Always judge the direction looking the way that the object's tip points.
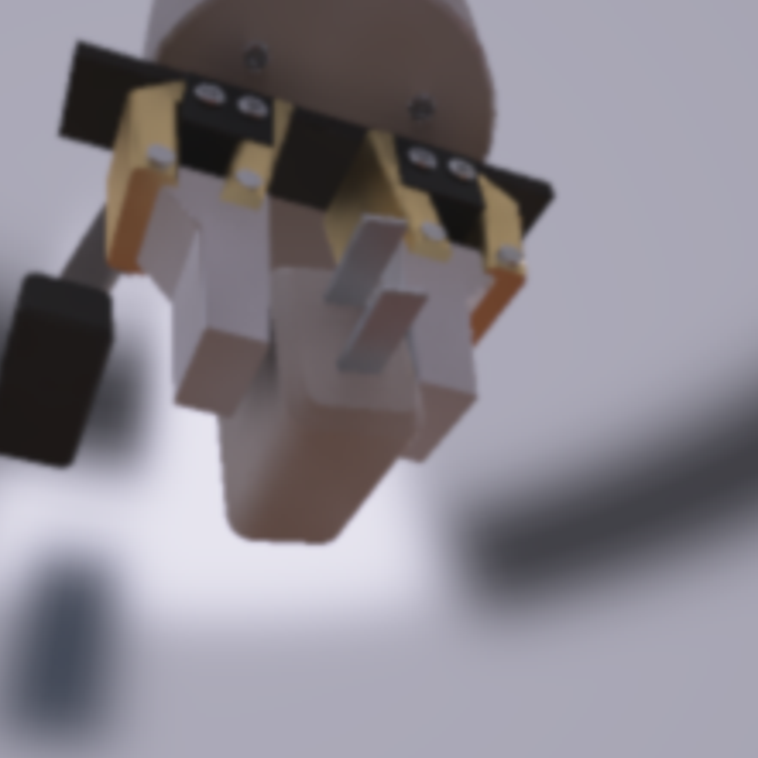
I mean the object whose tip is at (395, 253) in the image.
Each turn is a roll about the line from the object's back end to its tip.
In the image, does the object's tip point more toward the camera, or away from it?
toward
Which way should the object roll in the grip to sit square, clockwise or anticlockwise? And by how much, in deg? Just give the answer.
anticlockwise, 7.8 deg
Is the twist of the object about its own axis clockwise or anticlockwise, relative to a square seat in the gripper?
clockwise
